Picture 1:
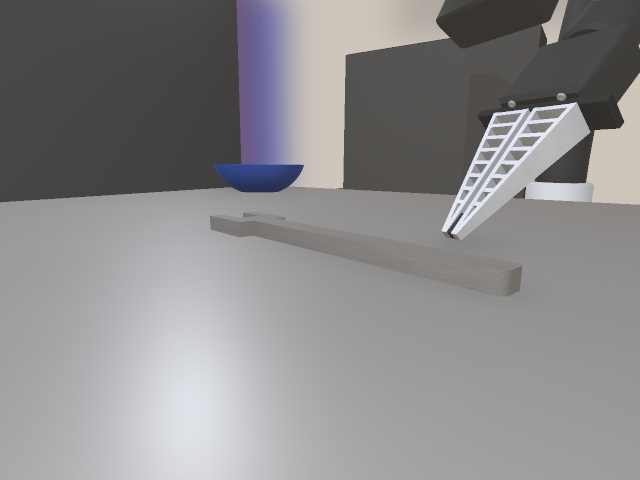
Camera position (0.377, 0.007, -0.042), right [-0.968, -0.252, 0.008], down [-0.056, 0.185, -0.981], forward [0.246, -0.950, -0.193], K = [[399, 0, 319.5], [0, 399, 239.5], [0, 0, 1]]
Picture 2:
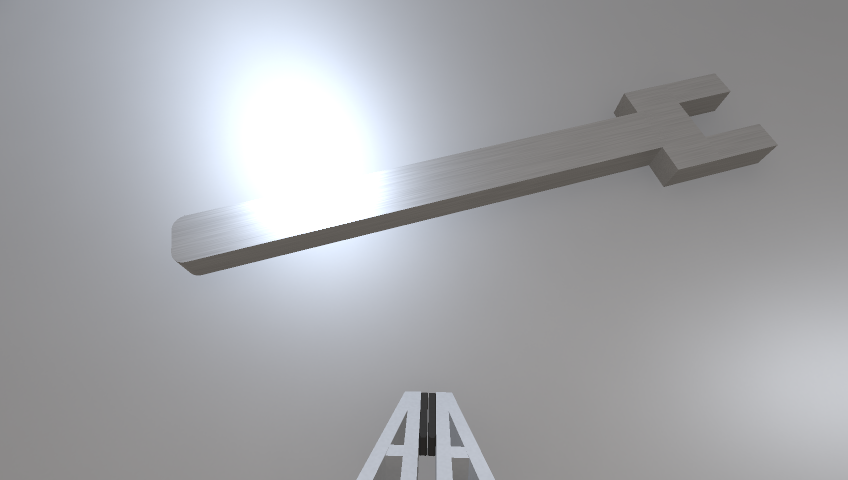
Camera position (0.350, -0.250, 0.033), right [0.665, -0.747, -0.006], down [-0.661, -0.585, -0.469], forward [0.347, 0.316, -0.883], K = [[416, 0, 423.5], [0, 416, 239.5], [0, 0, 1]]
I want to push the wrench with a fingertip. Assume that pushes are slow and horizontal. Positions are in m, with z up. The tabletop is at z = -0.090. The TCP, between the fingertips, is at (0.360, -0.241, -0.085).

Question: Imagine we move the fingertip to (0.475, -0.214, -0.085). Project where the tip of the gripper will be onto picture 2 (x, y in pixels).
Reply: (576, 111)

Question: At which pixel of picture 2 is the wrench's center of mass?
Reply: (507, 171)

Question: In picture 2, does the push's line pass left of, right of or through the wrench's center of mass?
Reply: Right of it

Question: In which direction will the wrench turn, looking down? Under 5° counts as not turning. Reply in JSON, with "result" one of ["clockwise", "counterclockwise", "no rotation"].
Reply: {"result": "counterclockwise"}
